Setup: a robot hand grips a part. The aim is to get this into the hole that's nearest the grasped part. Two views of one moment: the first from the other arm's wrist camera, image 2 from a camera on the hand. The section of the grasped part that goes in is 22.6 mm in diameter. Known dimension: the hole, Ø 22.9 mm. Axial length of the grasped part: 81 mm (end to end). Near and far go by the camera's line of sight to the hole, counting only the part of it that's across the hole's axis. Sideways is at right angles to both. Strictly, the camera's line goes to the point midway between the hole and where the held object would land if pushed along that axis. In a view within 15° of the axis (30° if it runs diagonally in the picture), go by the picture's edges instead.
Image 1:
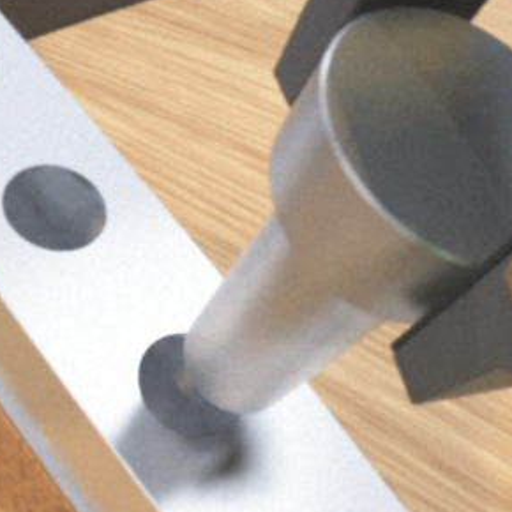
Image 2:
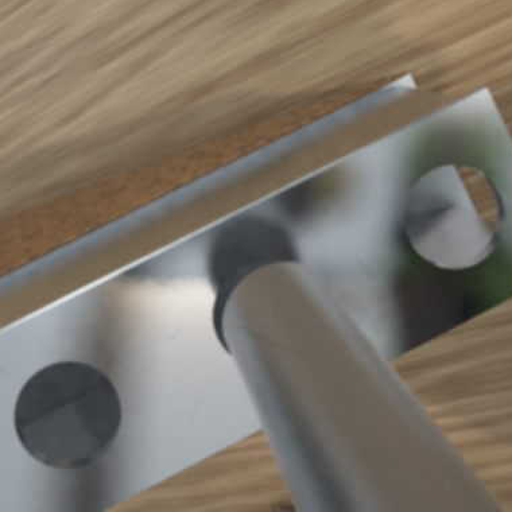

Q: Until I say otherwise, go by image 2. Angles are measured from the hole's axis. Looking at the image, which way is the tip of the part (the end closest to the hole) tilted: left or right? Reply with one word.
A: left
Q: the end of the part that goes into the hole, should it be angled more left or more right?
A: right
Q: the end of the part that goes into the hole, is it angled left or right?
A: left
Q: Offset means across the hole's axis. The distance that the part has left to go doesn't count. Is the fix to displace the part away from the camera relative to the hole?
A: Yes
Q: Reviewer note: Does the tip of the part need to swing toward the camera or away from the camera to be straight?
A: The tip needs to swing 11° away from the camera.
